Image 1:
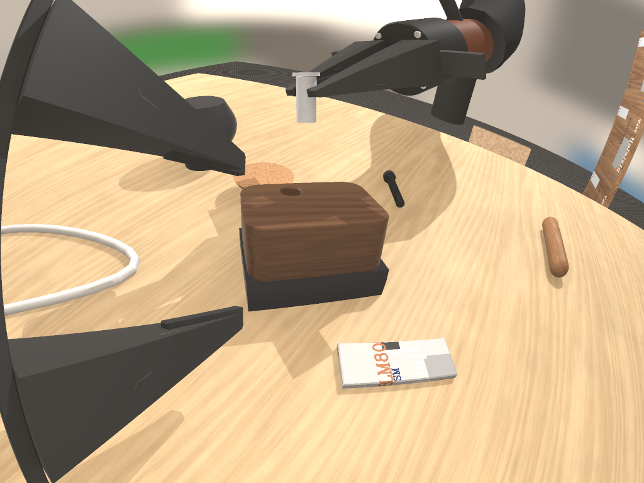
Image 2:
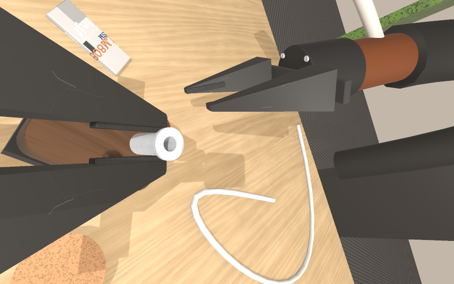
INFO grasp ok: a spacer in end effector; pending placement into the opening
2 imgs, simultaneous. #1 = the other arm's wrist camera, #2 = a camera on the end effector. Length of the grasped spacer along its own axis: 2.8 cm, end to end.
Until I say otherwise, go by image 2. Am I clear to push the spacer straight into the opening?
No. Swing the spacer's tail end 4° toward the top of the picture, pivoting on its leading end. Shift the spacer 7.2 mm toward the bottom of the picture and 2.3 mm away from the viewer. Then push it straight in.
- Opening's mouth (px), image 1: [291, 191]
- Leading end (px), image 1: [306, 121]
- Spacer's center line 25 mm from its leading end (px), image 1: [306, 77]
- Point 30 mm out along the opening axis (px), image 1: [293, 143]
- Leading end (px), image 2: [139, 143]
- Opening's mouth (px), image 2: [113, 159]
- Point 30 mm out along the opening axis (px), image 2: [133, 157]
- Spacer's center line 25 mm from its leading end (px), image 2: [166, 144]
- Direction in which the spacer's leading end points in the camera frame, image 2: [-0.72, 0.00, 0.70]
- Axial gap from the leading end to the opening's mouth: 43.9 mm
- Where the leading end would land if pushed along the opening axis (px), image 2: [108, 148]
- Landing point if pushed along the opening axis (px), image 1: [302, 193]
